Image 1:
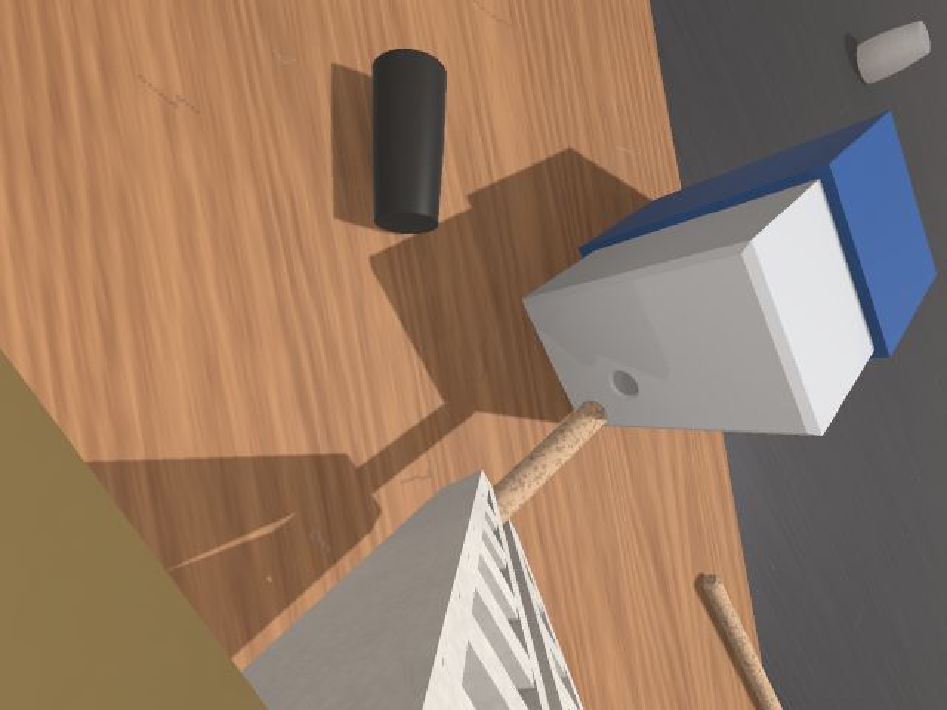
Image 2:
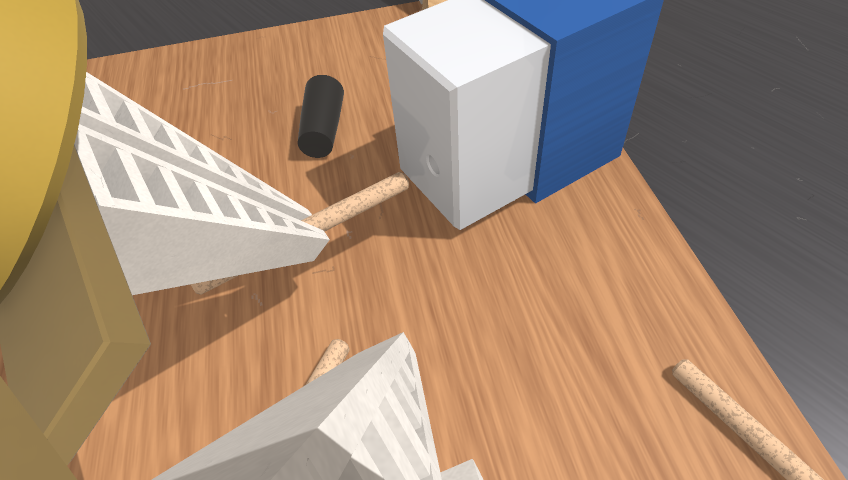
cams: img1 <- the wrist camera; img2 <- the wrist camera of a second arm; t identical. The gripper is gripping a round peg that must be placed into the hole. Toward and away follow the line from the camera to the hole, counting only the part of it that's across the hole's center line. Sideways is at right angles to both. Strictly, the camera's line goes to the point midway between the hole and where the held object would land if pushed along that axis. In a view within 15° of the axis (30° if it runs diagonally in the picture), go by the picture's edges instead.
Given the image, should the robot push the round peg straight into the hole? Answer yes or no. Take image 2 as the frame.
Yes. It's lined up and straight, so slide it straight in.
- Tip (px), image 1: (597, 410)
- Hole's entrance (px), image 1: (623, 384)
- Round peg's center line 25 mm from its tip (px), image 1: (518, 485)
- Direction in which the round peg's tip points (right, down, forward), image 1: [0.69, -0.49, 0.53]
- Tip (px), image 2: (405, 179)
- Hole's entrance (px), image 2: (432, 165)
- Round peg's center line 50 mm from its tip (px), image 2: (253, 256)
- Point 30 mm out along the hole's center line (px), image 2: (347, 208)
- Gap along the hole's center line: 10 mm
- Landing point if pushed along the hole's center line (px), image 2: (432, 165)
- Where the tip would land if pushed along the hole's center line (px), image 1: (623, 385)
